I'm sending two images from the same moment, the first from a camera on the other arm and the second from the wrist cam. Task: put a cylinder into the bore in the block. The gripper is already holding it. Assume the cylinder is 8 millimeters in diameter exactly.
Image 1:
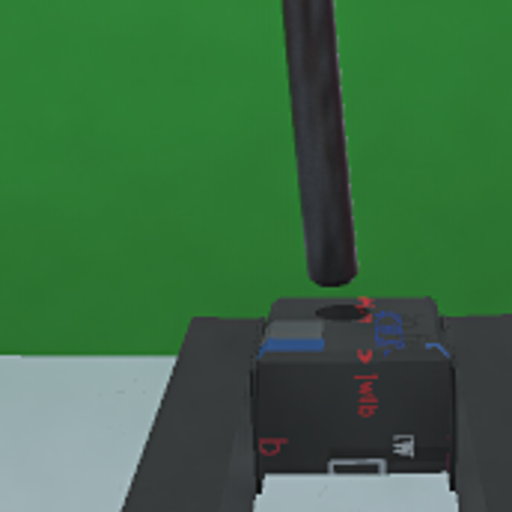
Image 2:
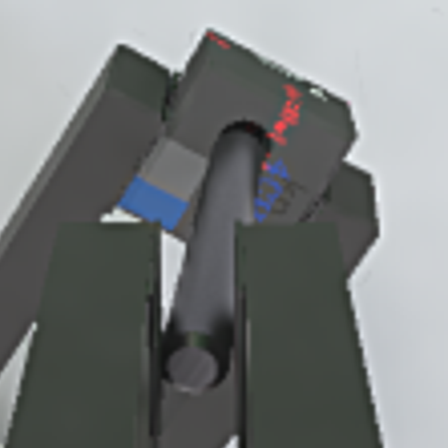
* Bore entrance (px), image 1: (342, 312)
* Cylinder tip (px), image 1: (333, 282)
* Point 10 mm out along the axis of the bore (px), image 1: (341, 252)
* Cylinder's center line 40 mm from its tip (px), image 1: (310, 32)
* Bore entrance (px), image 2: (244, 145)
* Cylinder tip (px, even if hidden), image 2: (237, 152)
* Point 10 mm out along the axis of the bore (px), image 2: (245, 168)
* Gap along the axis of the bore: 0.005 m
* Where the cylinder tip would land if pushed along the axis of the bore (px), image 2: (237, 141)
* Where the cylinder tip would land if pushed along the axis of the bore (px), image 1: (334, 312)
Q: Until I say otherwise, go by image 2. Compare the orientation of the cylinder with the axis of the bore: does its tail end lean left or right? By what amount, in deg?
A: Left, 5°
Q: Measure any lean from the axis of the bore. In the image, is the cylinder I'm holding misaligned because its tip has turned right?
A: Yes
